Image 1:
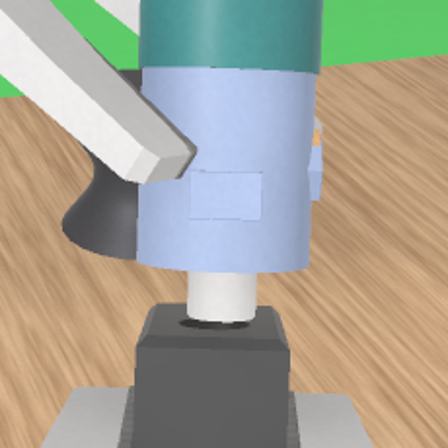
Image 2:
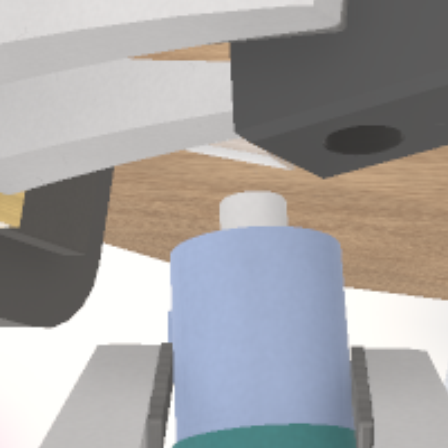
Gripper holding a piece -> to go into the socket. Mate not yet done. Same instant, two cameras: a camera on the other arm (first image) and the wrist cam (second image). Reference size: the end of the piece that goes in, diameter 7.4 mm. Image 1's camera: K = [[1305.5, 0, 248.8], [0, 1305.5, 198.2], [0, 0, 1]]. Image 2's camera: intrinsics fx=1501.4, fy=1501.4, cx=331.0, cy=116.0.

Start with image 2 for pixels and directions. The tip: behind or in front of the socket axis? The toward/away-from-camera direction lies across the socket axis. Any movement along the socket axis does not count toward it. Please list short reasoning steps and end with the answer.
Image 2: tip at [252, 201], socket at [363, 140]
Image 1: tip at [221, 316], socket at [214, 323]
Let g be the gap along the axis, d the offset away from image 2's camera, and s the offset to the right in image 2
s ≈ -12.4 mm
In image 2 it looks 5.7 mm out along the axis: 0.93 g + 0.36 d + 0.02 s = 5.7
In image 1 it looks 0.7 mm across the axis (right is positive): 0.86 d + 0.5 s = 0.7
Solving: g = 3.3 mm, d = 8.0 mm
Answer: Behind
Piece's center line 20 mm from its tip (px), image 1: [227, 131]
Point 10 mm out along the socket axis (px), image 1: [217, 240]
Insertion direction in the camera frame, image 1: [-0.03, 1.00, 0.06]
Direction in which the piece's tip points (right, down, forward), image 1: [-0.03, 1.00, 0.06]
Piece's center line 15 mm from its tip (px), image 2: [260, 335]
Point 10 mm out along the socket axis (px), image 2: [371, 230]
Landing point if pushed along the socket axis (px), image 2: [251, 174]
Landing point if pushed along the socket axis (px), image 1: [220, 345]
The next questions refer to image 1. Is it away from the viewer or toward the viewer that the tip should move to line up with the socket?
Away
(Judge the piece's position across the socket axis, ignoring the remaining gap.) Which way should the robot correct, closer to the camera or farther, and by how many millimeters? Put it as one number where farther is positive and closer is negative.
+14.8 mm
